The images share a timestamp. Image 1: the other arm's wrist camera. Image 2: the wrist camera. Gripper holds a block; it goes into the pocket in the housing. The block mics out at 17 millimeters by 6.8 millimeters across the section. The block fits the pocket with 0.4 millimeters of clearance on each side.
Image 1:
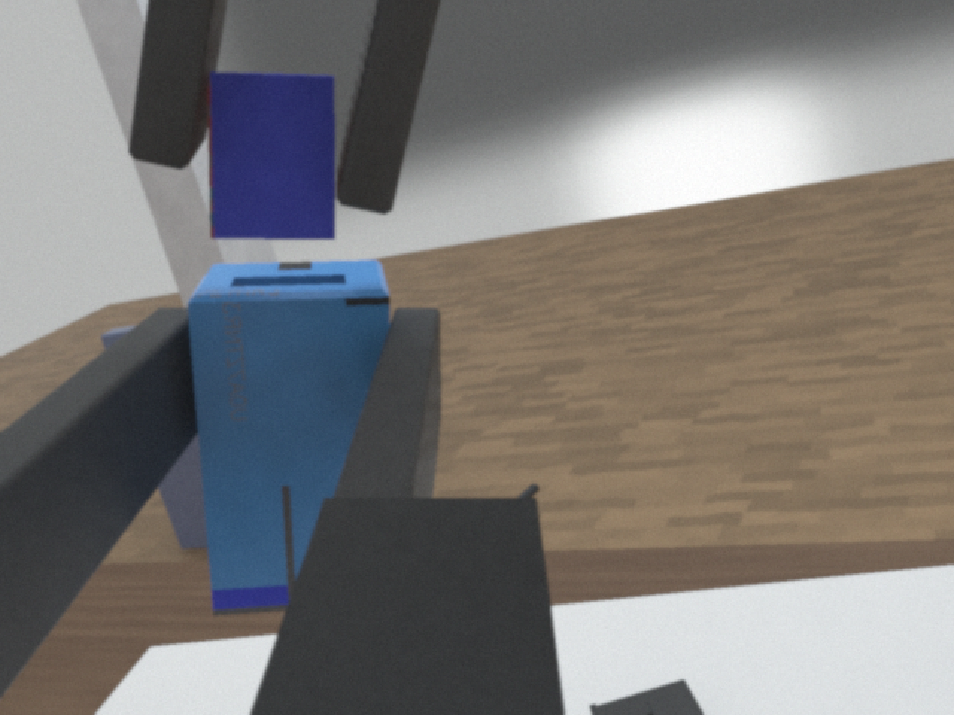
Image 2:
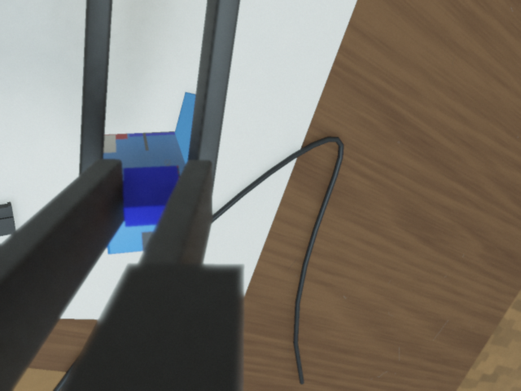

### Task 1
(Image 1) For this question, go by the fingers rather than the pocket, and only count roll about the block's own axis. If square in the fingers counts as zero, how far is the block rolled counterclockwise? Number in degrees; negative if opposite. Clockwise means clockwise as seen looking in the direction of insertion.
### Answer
-2.8
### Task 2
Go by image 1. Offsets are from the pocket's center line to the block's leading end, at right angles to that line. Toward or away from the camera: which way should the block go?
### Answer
Away from the camera
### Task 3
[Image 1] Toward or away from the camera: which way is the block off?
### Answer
Toward the camera
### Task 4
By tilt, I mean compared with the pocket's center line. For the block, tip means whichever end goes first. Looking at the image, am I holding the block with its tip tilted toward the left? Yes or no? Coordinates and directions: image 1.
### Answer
Yes
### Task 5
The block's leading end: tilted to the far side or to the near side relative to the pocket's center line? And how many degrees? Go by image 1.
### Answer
Near side, 8.1 degrees
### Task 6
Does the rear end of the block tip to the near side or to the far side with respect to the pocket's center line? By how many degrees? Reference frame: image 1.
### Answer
Far side, 8.1 degrees
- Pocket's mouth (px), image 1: (288, 280)
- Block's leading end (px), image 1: (274, 239)
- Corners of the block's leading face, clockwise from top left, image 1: (210, 238), (215, 238), (335, 239), (335, 240)
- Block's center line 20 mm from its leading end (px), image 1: (272, 94)
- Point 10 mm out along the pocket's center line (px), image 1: (285, 217)
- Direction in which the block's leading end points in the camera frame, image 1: [-0.01, 0.99, 0.13]
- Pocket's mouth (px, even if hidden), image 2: (149, 209)
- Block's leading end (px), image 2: (151, 175)
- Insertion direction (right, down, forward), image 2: [-0.25, -0.42, 0.87]
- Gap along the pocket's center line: 9.2 mm
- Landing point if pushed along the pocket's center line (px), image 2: (149, 164)
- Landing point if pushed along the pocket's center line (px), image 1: (278, 302)
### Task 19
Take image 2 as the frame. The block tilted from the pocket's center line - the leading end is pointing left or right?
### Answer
Right
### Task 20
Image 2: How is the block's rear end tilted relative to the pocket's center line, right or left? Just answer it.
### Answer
Left
